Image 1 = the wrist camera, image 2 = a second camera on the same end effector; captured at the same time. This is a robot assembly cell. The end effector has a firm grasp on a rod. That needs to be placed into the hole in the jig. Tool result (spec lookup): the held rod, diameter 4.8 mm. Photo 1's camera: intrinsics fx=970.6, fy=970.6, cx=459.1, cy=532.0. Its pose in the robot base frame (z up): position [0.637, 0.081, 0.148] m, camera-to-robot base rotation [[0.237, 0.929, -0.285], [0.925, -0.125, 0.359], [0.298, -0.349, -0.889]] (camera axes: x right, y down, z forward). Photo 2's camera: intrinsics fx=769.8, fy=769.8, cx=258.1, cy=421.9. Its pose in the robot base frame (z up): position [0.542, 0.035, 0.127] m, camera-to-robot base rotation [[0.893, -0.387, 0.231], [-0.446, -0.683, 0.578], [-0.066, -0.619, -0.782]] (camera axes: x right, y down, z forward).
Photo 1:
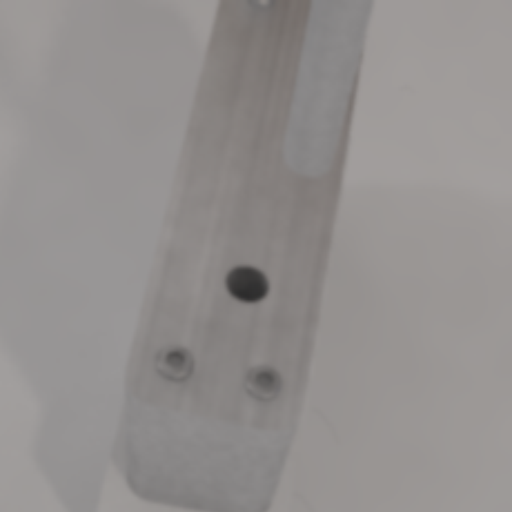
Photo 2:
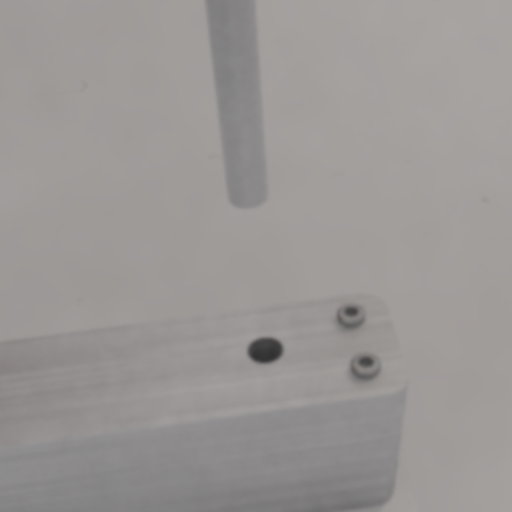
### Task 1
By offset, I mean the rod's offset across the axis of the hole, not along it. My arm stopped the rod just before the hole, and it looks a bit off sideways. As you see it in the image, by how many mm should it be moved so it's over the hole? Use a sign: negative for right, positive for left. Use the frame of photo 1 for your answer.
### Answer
+3 mm
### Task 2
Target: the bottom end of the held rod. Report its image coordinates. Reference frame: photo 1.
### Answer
(307, 156)
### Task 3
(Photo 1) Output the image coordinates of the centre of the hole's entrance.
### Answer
(247, 284)
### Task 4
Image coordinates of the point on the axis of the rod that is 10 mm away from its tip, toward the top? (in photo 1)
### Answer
(325, 77)
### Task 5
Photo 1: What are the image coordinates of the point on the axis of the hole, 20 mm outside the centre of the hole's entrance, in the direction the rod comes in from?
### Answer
(268, 166)
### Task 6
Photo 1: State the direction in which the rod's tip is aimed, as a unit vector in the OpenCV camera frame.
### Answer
[-0.30, 0.35, 0.89]
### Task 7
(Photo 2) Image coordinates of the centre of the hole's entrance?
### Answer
(265, 350)
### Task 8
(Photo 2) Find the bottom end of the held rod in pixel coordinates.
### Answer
(248, 196)
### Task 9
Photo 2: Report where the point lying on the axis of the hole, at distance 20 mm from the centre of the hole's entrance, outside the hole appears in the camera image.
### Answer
(255, 231)
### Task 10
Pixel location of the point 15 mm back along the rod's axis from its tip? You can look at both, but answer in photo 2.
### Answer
(236, 71)
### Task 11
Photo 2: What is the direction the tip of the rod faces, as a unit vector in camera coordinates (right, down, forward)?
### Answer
[0.07, 0.62, 0.78]
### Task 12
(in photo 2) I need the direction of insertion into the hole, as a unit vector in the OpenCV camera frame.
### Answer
[0.07, 0.62, 0.78]
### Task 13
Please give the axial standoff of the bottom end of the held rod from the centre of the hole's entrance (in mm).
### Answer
23
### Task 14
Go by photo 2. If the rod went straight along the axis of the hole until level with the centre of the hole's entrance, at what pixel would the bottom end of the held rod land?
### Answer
(260, 332)
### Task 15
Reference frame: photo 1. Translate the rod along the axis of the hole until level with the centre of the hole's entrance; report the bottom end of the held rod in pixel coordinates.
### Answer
(277, 289)
